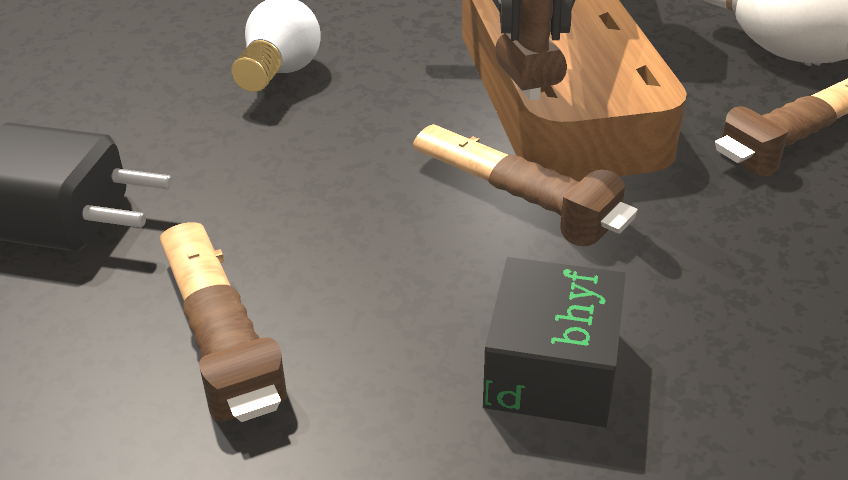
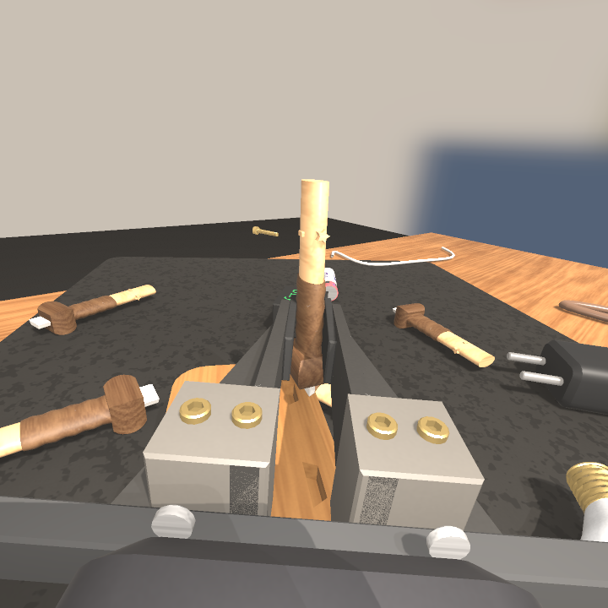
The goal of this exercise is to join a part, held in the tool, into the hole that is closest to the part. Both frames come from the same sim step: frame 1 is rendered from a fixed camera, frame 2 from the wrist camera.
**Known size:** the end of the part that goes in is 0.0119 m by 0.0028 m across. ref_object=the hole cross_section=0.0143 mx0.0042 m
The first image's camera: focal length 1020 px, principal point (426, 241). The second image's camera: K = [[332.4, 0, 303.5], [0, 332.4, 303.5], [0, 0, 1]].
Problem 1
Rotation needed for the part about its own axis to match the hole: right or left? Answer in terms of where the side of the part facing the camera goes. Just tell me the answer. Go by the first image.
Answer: left

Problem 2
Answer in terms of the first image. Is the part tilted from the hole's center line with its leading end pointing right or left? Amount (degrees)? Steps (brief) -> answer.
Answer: Leading end at (527, 92)
30 mm back along its center line: (535, 6)
If it were straight, that would be at (532, 6)
The difference has a component of 3.4 px right
At about 3.32 px/mm, that's 3.4 / 3.32 = 1.0 mm
Its upper end leans asin(1.0 / 30) = 2° that way, so its leading end points left
Answer: 2 degrees left

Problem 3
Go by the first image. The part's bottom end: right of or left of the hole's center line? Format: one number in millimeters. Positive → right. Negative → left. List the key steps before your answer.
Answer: Leading end at (527, 92), hole at (545, 87)
Gap along the axis ≈ 0.2 mm
Pushed straight in, it lands at (527, 92)
Its miss has a component of 17.8 px left
Scale that way ≈ 3.12 px/mm
Offset = 17.8 / 3.12 = 5.7 mm
Answer: -5.7

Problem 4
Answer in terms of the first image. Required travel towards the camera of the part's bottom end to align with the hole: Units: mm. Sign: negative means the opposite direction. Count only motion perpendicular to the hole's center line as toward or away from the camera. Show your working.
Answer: The first image: leading end at (527, 92), hole at (545, 87)
The second image: leading end at (306, 387), hole at (290, 392)
Let g be the gap along the axis, d the offset away from the first image's camera, and s the offset to the right in the first image
s ≈ -5.7 mm
In the first image it looks -1.9 mm out along the axis: 0.86 g + 0.51 d + 0.01 s = -1.9
In the second image it looks 2.3 mm out along the axis: 0.79 g - 0.61 d + 0.06 s = 2.3
Solving: g = 0.2 mm, d = -4.0 mm
Answer: -4.0
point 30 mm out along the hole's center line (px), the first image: (551, 2)
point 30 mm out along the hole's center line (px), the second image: (295, 321)
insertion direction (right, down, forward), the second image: [-0.07, 0.92, 0.39]
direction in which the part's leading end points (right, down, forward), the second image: [-0.03, 0.92, 0.40]
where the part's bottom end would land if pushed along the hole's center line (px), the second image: (306, 387)

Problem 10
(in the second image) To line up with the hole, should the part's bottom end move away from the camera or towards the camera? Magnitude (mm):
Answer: 3.6 mm towards

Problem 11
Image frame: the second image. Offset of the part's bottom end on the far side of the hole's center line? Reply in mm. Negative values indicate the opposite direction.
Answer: 3.6

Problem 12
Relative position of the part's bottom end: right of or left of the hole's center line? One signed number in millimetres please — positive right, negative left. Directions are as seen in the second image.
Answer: 6.0

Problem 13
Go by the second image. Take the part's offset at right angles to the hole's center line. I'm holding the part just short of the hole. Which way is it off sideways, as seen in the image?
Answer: Right.
